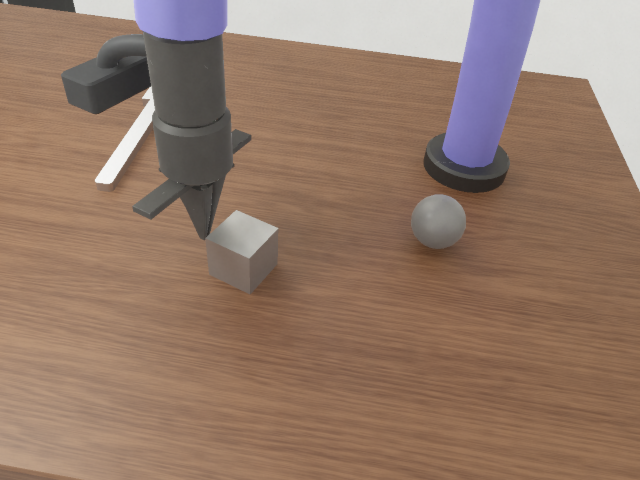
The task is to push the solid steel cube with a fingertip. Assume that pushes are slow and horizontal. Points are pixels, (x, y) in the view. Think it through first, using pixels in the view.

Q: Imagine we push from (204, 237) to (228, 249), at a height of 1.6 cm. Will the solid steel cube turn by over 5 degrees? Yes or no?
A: Center of mass: (243, 251)
The line of the push goes through the center of mass.
That leaves almost no lever to turn it.
Answer: No
